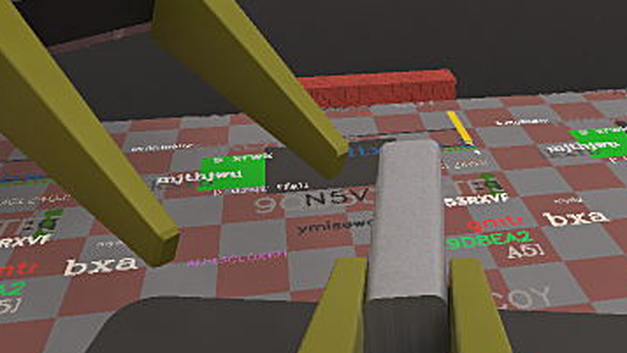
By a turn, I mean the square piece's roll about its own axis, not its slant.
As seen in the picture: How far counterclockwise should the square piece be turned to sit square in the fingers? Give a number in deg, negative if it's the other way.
-5
